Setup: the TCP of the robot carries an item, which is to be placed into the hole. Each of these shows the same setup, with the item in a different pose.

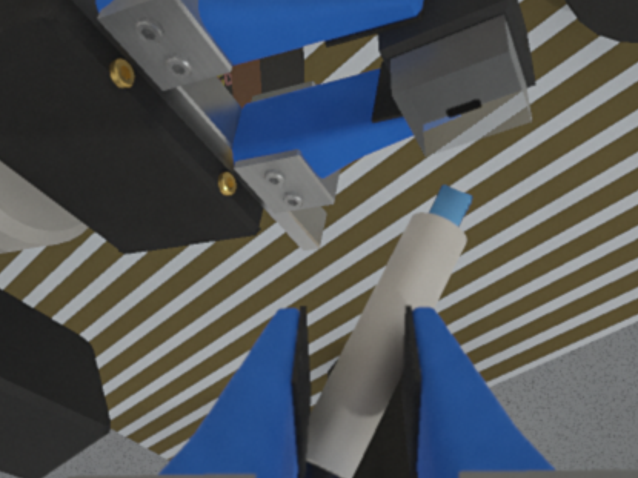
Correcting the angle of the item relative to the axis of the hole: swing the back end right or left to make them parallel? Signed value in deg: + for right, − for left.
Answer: 28.1
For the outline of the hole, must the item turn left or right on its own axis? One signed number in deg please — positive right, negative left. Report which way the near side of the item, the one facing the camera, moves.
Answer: -25.3
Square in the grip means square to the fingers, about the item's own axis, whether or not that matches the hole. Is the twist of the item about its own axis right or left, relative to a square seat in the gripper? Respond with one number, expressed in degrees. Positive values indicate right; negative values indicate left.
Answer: -2.5
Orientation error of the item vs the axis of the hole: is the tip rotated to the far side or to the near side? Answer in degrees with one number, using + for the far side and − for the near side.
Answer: -4.7
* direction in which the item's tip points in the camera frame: [0.43, -0.87, 0.23]

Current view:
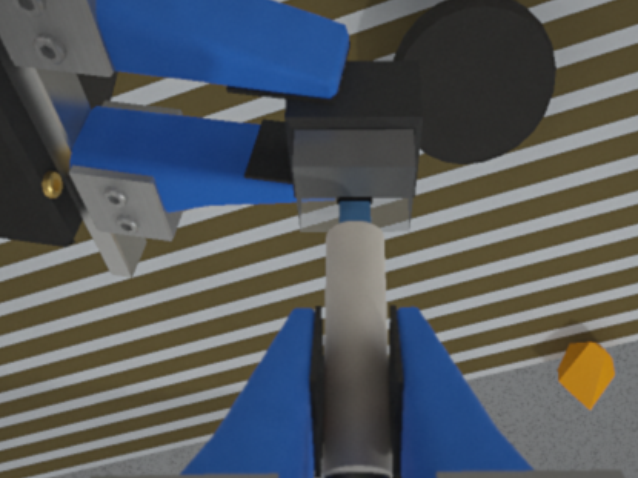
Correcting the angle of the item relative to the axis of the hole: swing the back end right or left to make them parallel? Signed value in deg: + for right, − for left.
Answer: 0.0
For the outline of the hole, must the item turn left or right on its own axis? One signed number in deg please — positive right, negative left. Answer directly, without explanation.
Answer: 0.0
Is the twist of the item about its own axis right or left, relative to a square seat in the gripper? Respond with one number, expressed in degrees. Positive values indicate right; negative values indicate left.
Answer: 0.0
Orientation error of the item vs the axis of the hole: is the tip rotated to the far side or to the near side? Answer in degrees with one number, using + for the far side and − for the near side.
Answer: 0.0
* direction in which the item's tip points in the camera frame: [-0.02, -0.88, 0.47]

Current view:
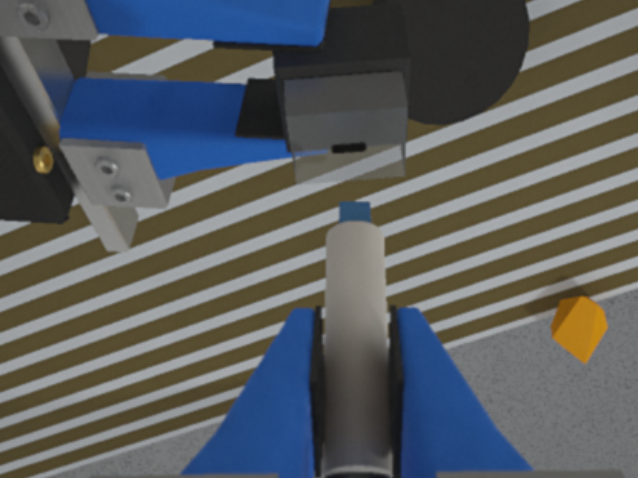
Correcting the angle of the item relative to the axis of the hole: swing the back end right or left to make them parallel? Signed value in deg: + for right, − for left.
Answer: 4.2
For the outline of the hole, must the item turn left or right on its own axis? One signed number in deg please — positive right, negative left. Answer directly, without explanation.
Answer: -1.6
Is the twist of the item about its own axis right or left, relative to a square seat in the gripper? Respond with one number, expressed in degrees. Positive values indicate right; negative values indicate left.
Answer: 0.0
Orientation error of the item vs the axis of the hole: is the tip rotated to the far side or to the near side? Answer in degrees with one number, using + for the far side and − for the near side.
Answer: 1.8
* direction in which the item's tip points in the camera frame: [-0.02, -0.88, 0.47]

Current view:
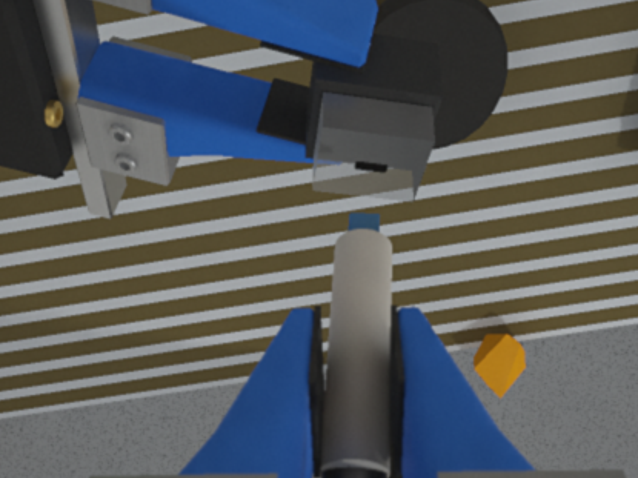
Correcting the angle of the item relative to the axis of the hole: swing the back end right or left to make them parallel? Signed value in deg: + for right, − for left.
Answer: 2.1
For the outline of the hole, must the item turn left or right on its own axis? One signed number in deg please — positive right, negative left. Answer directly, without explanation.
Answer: 9.7
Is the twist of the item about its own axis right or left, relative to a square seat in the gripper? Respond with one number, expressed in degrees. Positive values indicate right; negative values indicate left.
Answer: 0.2
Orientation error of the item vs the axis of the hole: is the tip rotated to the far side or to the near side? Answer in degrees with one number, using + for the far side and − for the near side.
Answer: 6.7
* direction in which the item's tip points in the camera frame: [0.03, -0.84, 0.55]

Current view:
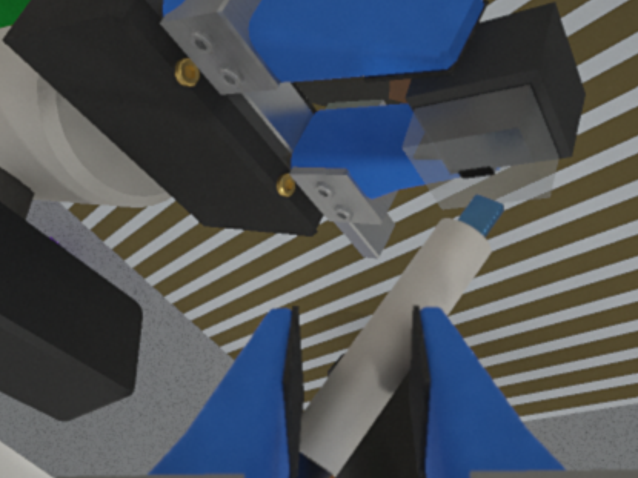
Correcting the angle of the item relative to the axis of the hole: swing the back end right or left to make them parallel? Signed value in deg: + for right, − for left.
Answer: 18.6
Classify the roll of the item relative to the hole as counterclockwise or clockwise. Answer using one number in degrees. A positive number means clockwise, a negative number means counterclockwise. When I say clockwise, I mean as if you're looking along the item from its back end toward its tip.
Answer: 12.8
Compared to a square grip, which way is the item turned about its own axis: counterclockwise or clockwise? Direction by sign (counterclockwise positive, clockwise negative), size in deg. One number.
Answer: 22.4
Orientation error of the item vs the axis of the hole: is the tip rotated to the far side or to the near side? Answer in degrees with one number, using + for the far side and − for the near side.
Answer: -8.2
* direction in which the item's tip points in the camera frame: [0.57, -0.80, 0.17]
